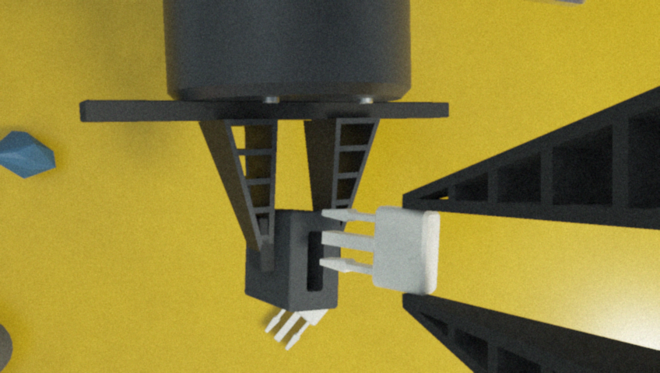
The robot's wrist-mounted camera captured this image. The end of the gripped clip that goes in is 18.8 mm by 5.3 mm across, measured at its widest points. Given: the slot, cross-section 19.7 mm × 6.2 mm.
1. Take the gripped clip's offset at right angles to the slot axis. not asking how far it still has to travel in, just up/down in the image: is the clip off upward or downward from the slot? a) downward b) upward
b
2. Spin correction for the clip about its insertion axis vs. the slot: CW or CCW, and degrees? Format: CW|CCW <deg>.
CW 2
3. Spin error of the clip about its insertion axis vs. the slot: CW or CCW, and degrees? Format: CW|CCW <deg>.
CCW 2
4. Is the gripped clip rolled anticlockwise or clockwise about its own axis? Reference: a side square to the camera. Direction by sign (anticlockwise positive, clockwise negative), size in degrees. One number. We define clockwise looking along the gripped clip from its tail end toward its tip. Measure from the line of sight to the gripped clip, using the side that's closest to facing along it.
10
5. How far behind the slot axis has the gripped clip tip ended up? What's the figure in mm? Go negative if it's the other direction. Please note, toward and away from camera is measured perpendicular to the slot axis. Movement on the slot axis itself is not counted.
-5
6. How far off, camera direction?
5 mm too close to the camera.
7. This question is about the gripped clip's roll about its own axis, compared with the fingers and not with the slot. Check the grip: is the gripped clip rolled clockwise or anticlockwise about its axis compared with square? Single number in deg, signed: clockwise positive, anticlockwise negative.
-1
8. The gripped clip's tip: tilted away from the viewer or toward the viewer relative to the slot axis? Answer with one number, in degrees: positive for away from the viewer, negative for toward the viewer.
-19
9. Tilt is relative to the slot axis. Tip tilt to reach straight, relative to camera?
19° away from the camera.
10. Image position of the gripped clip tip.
[326, 236]
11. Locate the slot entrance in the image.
[315, 261]
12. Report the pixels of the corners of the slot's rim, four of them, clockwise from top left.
[308, 231], [324, 231], [322, 290], [306, 292]
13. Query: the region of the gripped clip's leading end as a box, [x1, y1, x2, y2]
[319, 208, 333, 264]
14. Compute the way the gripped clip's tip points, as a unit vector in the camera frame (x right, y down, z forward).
[-0.77, -0.07, 0.64]
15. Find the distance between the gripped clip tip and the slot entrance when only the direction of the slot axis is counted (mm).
12
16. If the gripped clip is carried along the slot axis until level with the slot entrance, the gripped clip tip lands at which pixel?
[307, 234]
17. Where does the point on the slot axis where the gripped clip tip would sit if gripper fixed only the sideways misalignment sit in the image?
[335, 265]
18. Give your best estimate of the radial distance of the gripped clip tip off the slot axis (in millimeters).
10
